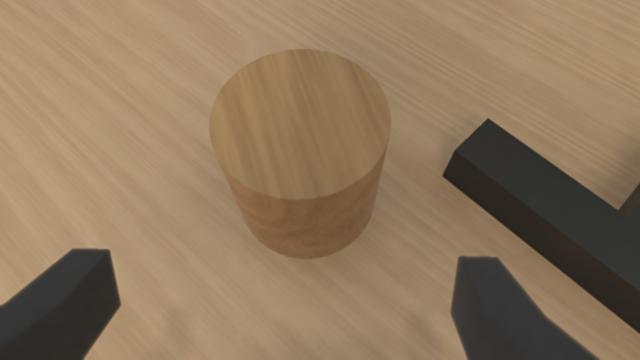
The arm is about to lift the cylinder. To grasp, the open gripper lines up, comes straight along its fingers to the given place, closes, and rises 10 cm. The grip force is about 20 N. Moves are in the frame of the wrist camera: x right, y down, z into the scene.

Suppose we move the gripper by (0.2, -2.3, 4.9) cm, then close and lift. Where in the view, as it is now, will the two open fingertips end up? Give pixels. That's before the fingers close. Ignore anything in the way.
(190, 174) and (413, 177)

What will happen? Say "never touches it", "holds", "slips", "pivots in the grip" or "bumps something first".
holds

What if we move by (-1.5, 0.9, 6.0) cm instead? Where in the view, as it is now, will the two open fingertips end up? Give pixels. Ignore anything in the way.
(152, 265) and (358, 269)

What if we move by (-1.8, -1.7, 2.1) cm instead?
(82, 195) and (358, 199)

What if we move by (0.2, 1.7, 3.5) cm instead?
(178, 309) and (426, 315)
